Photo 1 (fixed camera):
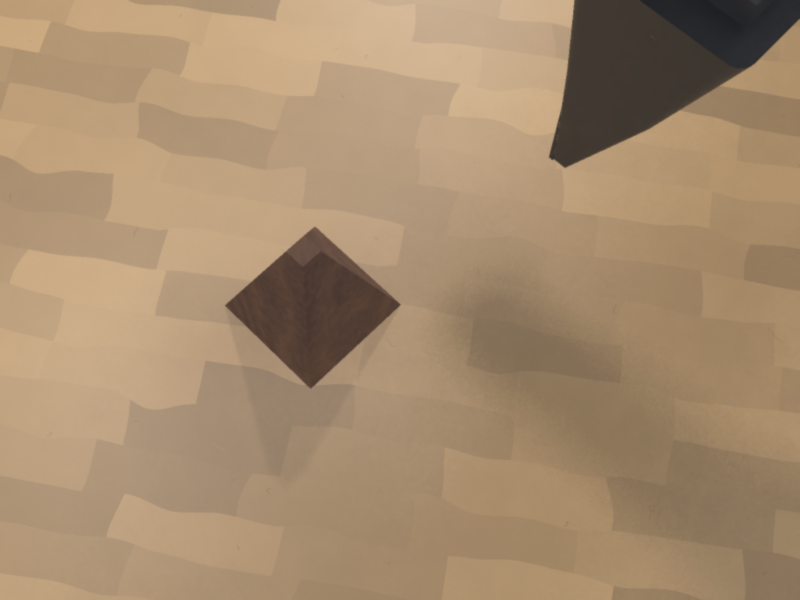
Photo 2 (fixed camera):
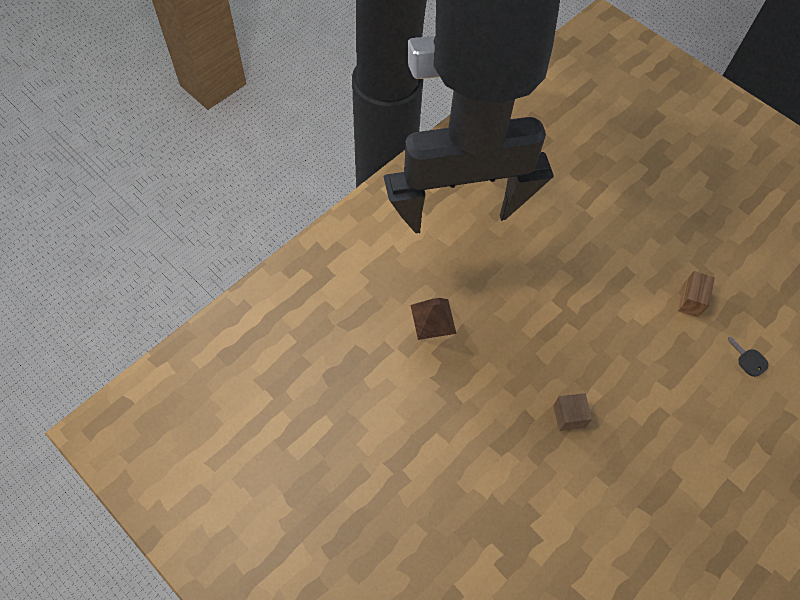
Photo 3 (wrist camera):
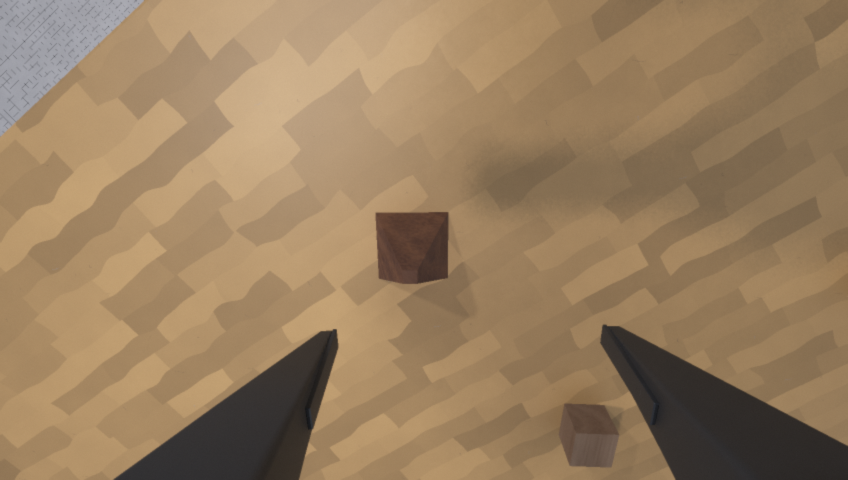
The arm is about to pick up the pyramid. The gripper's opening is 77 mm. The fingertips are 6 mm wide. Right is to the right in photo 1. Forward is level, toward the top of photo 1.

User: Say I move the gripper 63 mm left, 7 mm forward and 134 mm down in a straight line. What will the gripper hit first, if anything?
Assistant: The pyramid
